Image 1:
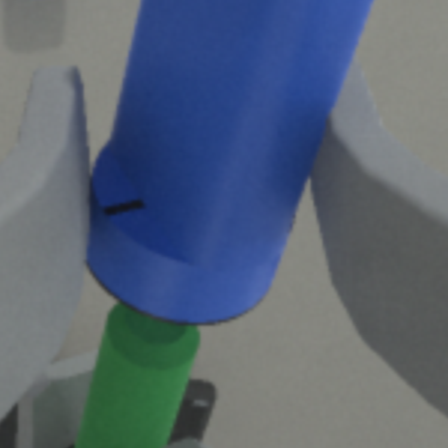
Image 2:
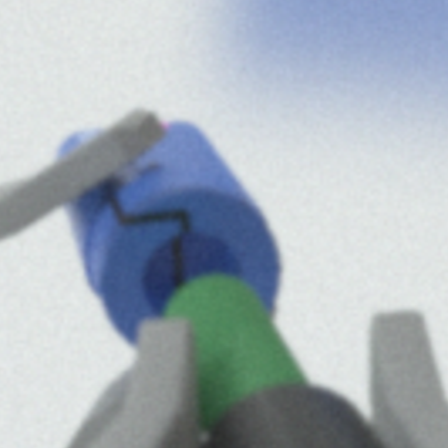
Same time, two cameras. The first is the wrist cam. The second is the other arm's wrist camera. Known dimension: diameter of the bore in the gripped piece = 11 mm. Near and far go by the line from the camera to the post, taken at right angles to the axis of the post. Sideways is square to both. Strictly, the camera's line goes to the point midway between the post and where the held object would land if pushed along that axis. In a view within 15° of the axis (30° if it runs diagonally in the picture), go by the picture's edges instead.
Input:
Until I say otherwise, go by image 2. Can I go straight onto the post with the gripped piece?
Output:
Yes. It's lined up and straight, so guide it straight on.
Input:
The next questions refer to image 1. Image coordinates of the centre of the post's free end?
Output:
(156, 319)
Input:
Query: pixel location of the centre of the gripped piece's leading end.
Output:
(176, 249)
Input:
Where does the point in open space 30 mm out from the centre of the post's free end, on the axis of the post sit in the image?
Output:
(217, 108)
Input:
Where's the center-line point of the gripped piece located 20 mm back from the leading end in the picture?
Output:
(219, 101)
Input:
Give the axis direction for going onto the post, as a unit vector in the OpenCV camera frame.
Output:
[-0.17, 0.78, 0.60]
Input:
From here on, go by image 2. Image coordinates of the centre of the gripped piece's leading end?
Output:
(191, 279)
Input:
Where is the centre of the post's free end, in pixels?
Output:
(210, 317)
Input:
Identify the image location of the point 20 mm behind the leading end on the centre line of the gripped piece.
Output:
(162, 222)
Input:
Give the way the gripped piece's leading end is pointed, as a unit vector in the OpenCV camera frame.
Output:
[0.19, 0.38, -0.90]
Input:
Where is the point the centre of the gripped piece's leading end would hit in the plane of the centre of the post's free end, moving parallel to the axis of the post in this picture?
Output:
(210, 317)
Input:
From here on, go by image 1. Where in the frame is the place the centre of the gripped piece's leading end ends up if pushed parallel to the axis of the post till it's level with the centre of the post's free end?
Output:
(156, 319)
